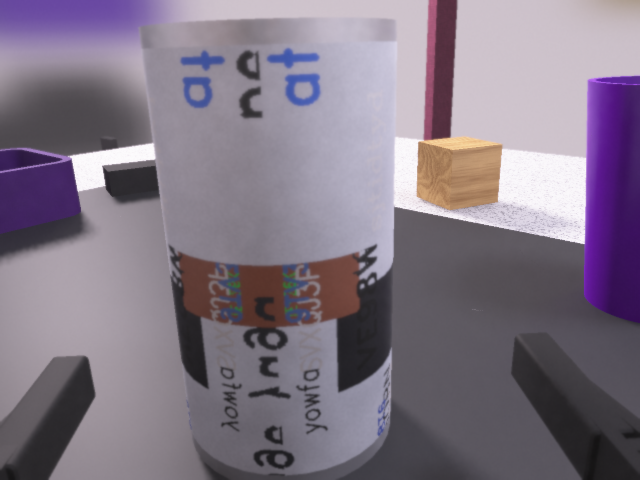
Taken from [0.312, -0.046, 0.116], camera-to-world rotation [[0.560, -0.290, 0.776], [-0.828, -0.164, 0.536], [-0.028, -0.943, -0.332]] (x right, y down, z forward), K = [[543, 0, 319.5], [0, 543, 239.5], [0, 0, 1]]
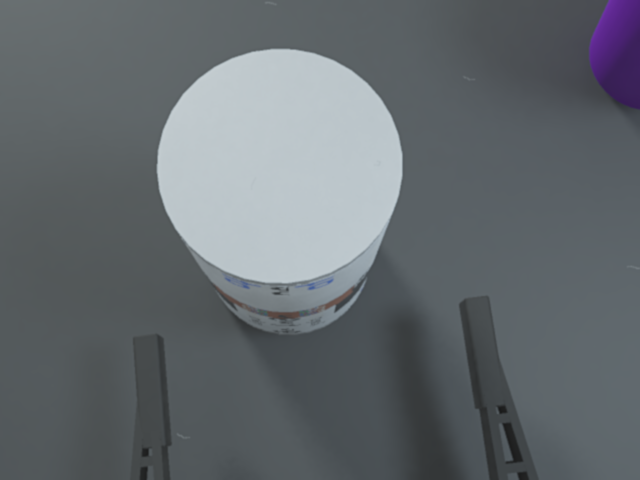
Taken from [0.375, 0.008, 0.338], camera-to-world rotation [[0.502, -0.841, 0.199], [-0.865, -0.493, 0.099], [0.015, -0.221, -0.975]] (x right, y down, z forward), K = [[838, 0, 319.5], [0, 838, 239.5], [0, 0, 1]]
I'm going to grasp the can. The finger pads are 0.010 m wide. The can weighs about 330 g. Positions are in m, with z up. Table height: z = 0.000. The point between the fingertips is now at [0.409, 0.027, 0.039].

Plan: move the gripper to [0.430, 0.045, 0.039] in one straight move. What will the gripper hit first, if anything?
Nothing

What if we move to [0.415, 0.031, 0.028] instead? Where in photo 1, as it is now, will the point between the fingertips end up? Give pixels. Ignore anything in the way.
[306, 385]

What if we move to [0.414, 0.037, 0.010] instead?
[289, 434]

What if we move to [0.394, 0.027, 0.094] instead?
[251, 165]

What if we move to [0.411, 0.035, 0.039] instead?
[282, 353]

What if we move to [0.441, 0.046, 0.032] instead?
[313, 321]

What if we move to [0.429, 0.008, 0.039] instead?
[405, 352]
